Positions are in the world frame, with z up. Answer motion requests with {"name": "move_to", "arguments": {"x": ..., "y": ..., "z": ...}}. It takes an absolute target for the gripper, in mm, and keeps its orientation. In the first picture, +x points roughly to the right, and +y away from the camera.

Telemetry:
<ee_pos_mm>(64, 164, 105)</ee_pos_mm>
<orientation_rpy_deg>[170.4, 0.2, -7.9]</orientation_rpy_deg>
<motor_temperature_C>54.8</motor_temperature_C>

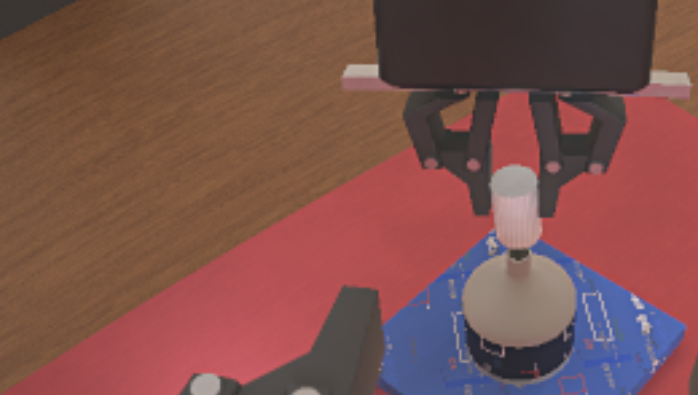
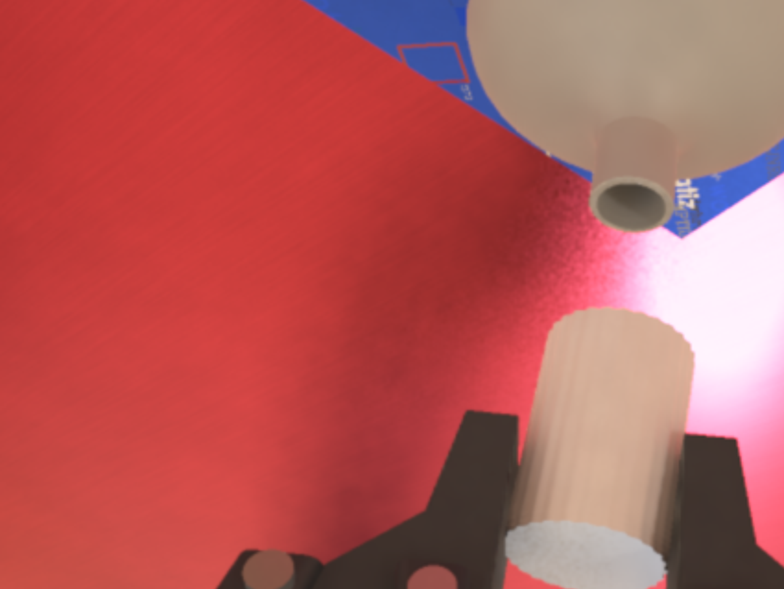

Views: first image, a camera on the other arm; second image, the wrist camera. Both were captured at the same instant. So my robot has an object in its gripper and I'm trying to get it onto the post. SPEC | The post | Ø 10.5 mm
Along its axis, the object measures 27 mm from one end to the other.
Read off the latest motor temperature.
54.8 C
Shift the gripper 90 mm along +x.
{"name": "move_to", "arguments": {"x": 154, "y": 164, "z": 105}}
